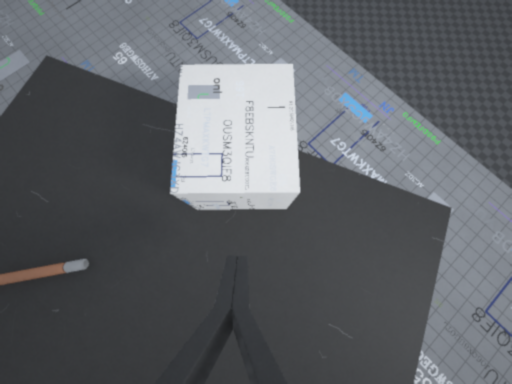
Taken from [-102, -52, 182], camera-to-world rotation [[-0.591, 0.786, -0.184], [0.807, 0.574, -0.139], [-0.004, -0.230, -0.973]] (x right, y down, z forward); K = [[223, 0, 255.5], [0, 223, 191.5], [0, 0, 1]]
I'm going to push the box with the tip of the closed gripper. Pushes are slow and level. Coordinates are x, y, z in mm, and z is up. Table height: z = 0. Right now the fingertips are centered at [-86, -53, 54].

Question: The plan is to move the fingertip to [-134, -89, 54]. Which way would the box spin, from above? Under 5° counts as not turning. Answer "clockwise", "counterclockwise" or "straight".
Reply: straight

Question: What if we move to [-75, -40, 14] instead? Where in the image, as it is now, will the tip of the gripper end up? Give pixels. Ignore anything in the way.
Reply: [248, 287]

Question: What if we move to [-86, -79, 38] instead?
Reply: [206, 239]

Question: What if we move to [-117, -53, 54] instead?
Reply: [271, 221]

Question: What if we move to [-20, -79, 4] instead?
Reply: [159, 316]
